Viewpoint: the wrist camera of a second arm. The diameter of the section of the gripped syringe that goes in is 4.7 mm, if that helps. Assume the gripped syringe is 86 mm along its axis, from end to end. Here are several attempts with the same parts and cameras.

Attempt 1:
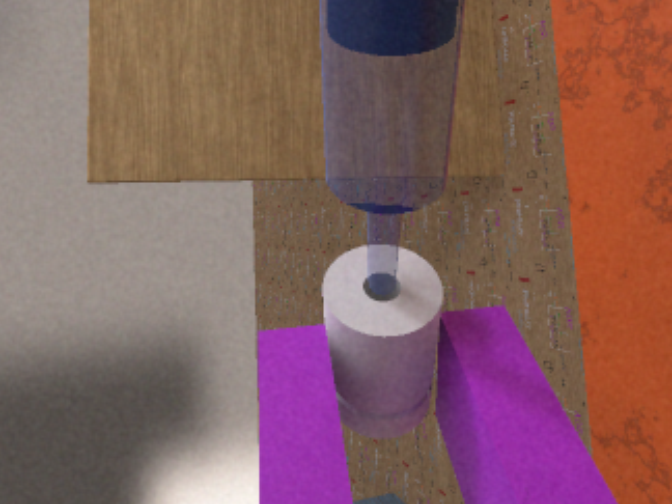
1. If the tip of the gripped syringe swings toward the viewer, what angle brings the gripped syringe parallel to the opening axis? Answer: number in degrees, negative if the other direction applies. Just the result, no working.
0
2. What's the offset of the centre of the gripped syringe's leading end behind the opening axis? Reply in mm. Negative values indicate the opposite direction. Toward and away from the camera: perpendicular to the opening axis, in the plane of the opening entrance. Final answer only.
0.0
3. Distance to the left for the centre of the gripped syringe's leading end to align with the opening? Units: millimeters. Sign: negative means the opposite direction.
0.0
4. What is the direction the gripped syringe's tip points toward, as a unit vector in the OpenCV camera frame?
[0.05, 0.83, 0.56]

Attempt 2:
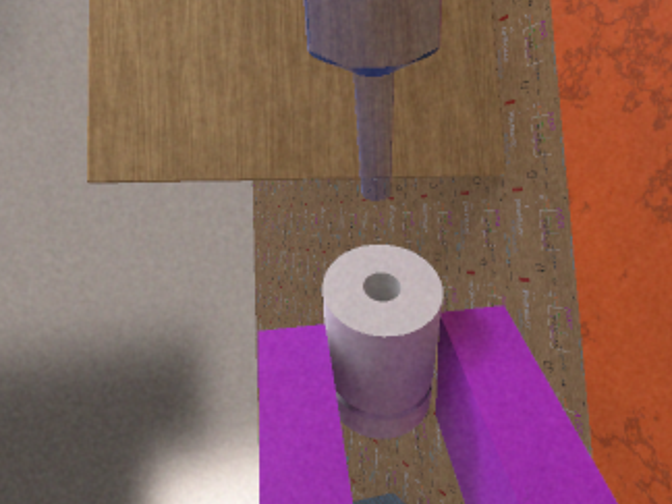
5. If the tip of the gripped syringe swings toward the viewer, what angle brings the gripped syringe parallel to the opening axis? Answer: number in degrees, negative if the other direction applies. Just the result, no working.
-7
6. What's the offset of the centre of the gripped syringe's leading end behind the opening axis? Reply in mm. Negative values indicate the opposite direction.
+0.4
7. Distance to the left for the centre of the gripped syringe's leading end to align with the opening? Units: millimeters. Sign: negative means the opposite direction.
-1.1
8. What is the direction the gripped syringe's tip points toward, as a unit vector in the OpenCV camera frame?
[0.07, 0.89, 0.45]

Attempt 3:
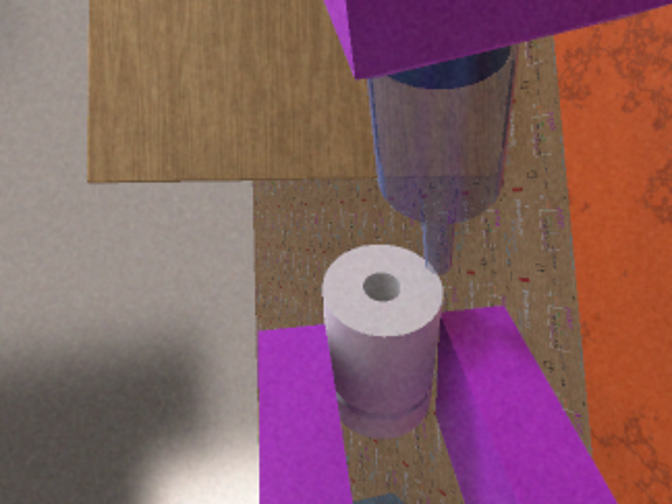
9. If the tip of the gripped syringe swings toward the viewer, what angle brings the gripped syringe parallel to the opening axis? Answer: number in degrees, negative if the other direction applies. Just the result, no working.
+12
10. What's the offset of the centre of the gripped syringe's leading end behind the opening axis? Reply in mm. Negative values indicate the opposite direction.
+4.1
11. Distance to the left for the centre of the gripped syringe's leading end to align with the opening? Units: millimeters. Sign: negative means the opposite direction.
+7.7
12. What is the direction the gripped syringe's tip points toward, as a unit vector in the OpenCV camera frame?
[0.15, 0.70, 0.70]

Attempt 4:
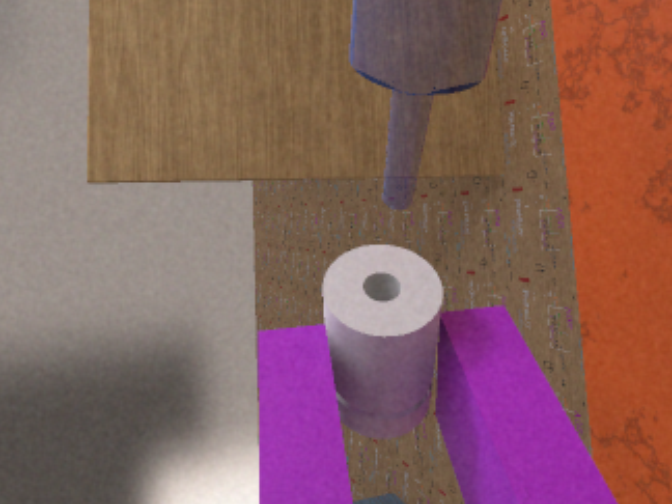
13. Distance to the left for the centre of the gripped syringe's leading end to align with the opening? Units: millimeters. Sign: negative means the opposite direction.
+1.6
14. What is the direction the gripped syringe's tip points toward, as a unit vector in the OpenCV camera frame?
[-0.03, 0.83, 0.56]

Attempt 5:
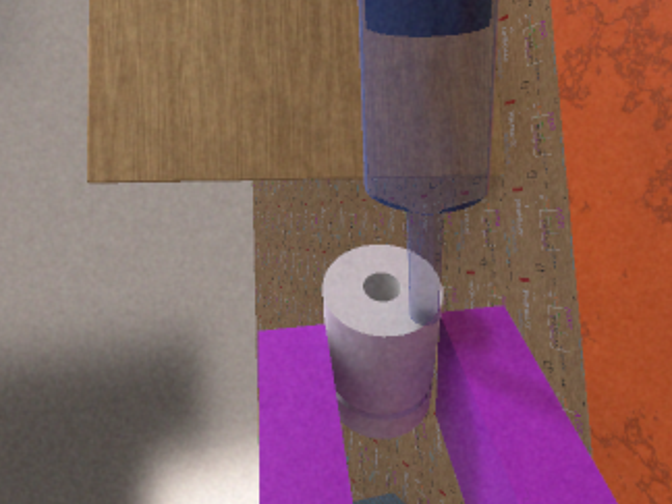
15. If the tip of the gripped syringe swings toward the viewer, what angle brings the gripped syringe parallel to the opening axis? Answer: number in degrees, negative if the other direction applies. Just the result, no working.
-12
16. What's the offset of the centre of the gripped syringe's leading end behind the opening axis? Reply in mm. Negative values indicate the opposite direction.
-4.9
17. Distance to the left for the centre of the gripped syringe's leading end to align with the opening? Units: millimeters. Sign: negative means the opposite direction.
+6.0
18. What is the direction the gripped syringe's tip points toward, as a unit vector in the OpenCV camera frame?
[0.06, 0.93, 0.37]

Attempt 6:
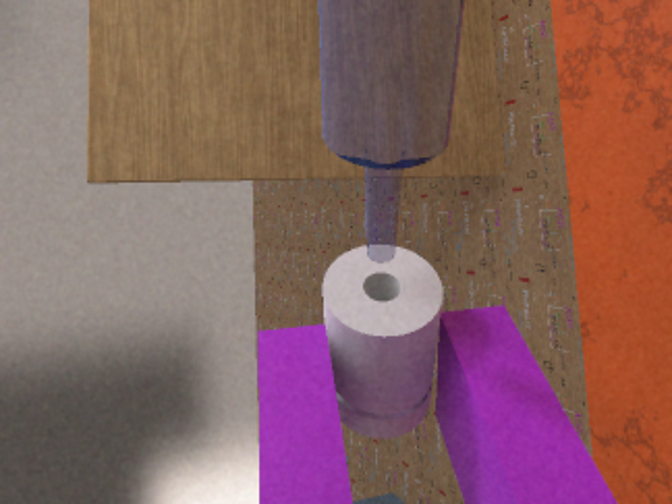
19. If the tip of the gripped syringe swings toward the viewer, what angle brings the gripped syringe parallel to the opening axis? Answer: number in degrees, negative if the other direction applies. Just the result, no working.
0
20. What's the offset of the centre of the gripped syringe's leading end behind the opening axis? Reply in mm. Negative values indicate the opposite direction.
-0.1
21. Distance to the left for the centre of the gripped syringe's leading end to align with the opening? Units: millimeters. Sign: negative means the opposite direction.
-0.3
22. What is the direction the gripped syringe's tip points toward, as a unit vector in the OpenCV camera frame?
[0.04, 0.83, 0.55]

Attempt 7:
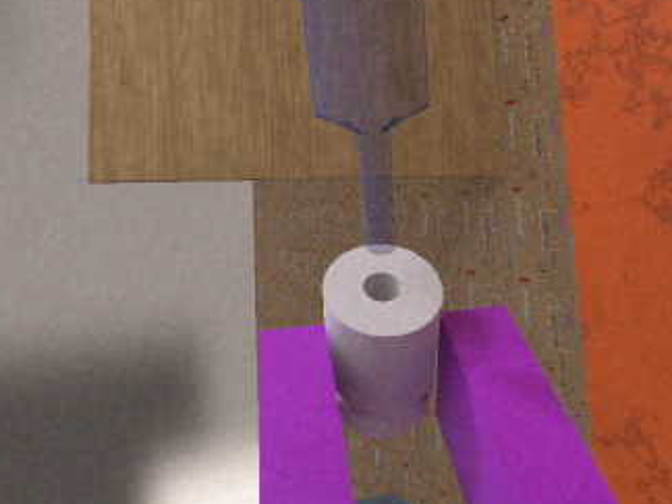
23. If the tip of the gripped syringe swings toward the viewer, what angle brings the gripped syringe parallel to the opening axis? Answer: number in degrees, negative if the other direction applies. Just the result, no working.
-19
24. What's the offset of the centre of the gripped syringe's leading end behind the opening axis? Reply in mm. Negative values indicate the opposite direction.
+0.1
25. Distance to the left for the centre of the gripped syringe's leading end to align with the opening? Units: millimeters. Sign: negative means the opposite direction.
-0.2
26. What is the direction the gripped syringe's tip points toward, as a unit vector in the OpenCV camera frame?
[0.10, 0.96, 0.25]

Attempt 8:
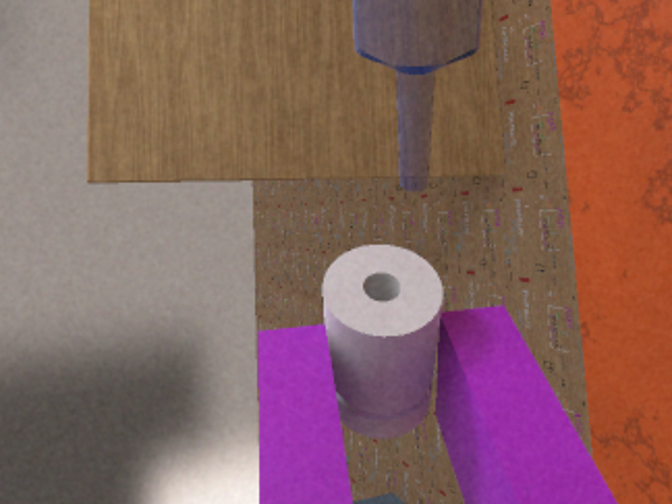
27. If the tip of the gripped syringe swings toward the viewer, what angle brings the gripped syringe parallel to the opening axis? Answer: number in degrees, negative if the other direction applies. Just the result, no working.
-7
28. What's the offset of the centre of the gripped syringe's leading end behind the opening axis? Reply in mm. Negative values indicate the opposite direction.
+5.4
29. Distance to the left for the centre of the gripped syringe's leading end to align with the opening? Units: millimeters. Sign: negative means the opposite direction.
+3.7
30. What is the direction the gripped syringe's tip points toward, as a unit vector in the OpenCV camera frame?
[0.07, 0.89, 0.45]
